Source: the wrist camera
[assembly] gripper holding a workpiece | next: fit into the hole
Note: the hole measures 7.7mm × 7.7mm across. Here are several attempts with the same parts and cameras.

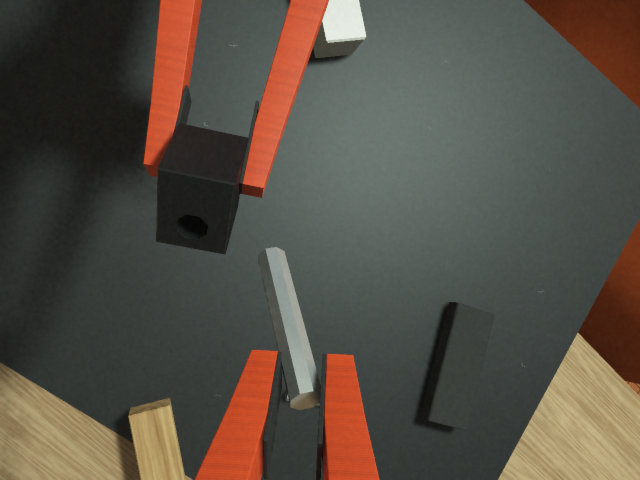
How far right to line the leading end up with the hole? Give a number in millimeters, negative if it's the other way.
-21

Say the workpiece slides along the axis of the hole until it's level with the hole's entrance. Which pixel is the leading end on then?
(273, 243)

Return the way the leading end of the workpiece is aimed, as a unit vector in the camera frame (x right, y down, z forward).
[-0.24, -0.70, 0.67]

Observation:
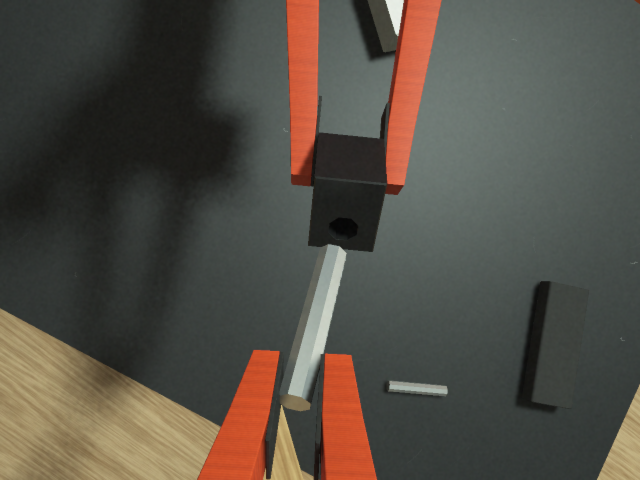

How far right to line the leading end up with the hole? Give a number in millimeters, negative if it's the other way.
2

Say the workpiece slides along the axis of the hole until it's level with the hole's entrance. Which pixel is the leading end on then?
(334, 223)

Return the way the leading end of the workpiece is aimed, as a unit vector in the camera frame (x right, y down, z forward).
[0.21, -0.73, 0.65]

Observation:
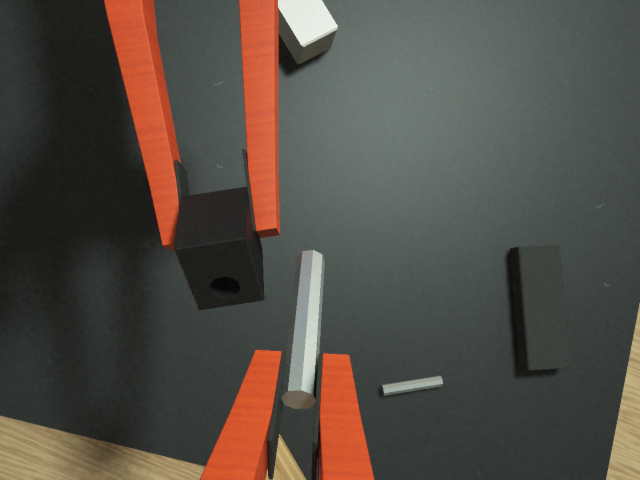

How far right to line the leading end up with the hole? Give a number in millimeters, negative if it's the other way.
-23

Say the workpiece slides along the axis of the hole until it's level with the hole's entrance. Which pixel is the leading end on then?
(310, 256)

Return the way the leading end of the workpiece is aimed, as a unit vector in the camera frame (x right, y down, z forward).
[0.05, -0.67, 0.74]

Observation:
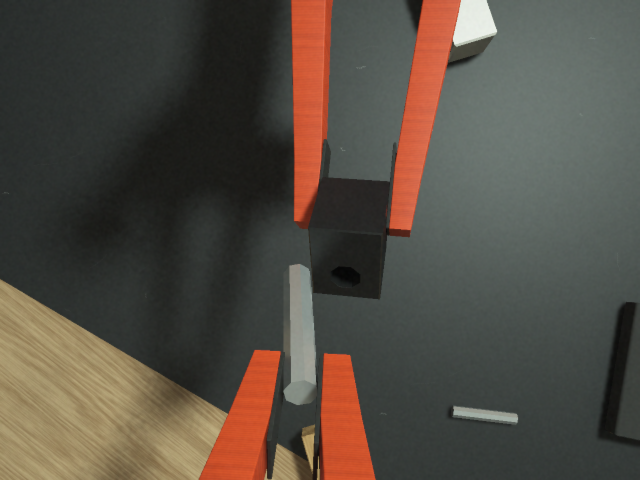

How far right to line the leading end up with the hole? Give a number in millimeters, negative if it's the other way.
12

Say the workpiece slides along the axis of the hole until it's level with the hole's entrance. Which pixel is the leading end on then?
(298, 271)

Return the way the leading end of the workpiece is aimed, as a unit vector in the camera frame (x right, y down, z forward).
[-0.06, -0.53, 0.85]

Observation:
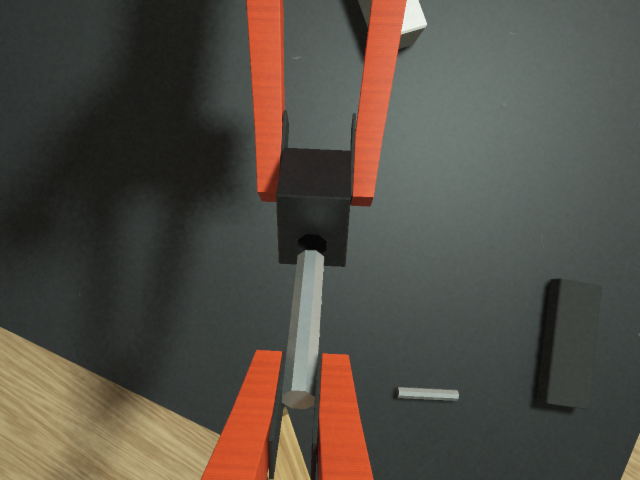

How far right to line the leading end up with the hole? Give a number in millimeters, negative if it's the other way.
0

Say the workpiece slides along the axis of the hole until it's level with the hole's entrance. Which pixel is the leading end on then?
(312, 245)

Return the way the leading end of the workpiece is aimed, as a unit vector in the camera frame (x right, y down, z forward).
[0.05, -0.67, 0.74]

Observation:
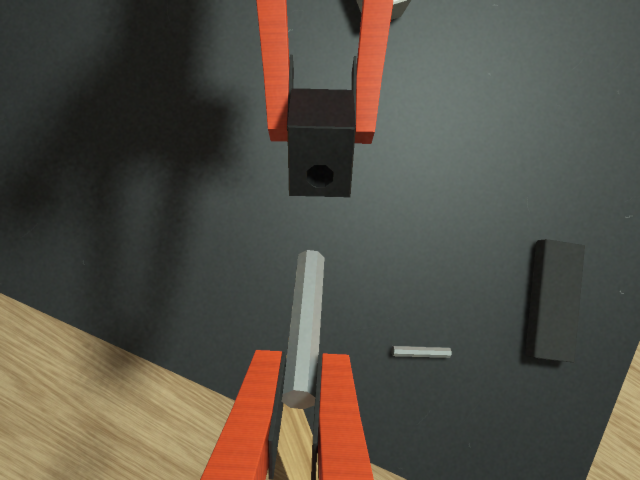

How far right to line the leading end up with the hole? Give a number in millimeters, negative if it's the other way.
2

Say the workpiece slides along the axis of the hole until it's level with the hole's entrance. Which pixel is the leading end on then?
(313, 192)

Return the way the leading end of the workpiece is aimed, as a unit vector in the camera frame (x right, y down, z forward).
[0.05, -0.67, 0.74]

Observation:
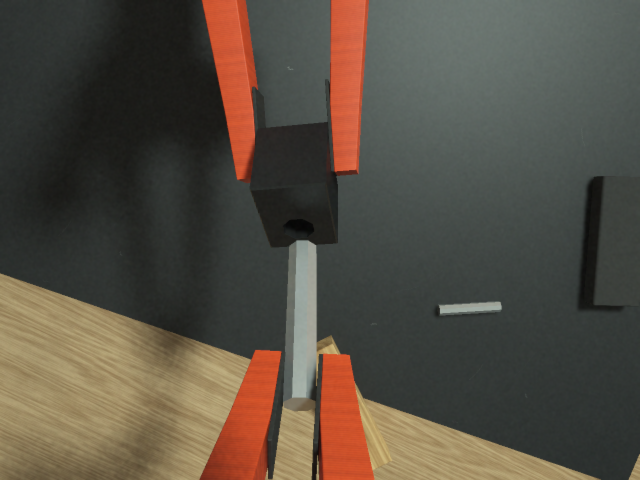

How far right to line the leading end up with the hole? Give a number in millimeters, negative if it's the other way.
-1

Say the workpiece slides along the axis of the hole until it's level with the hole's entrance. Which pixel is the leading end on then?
(304, 228)

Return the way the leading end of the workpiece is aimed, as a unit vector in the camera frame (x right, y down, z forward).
[-0.01, -0.77, 0.64]

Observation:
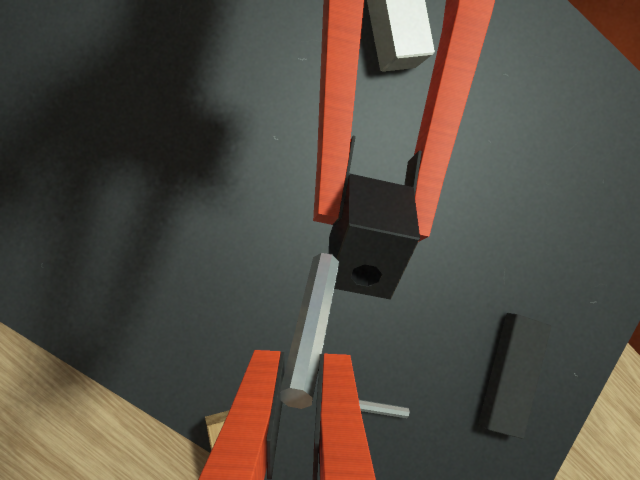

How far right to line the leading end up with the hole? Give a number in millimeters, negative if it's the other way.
11

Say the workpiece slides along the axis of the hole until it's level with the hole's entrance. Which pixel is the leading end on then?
(325, 258)

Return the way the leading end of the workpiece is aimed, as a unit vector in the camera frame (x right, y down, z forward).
[0.15, -0.64, 0.75]
